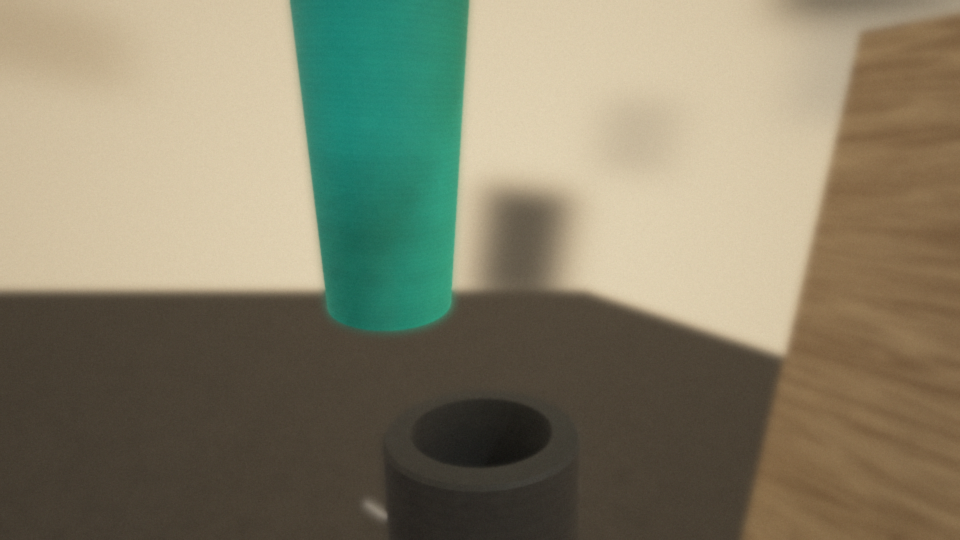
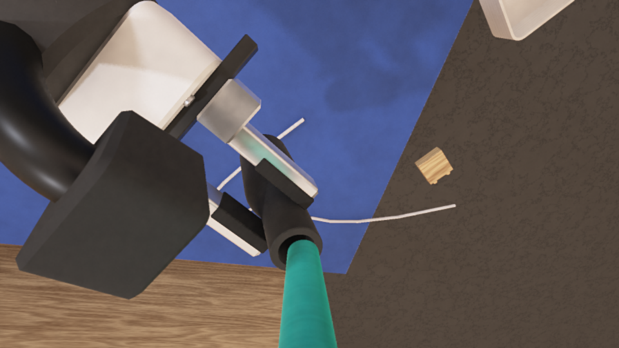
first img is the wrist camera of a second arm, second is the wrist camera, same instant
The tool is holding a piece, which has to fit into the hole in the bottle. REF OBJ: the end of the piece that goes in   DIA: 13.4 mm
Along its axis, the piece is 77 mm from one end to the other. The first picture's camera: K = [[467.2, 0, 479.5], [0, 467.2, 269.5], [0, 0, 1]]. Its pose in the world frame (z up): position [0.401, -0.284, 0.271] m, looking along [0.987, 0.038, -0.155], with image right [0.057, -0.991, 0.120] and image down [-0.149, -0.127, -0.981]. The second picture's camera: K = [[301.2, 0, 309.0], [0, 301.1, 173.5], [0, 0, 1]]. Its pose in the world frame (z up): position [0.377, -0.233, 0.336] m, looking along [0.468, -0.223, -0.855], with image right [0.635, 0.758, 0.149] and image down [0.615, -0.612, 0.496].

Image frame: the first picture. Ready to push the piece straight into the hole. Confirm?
Not yet. Tilt the piece's tail end 3 degrees left and 14 degrees away from the camera, pivoting on its tip. Shift the piece 9 mm right and 9 mm away from the camera. Then guide it straight in.
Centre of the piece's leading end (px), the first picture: (390, 301)
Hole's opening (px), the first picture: (481, 428)
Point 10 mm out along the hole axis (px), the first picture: (479, 343)
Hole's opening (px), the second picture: (297, 250)
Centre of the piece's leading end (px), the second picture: (303, 253)
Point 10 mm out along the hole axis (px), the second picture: (302, 267)
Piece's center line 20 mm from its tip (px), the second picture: (305, 293)
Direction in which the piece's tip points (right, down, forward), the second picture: [-0.05, -0.31, 0.95]
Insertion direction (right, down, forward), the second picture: [-0.26, -0.40, 0.88]
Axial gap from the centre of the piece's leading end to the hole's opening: 17 mm
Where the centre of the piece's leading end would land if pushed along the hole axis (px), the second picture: (292, 225)
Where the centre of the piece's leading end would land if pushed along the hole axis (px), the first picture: (400, 481)
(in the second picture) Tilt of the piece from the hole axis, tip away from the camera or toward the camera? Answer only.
Away
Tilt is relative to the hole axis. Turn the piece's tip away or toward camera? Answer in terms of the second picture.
toward
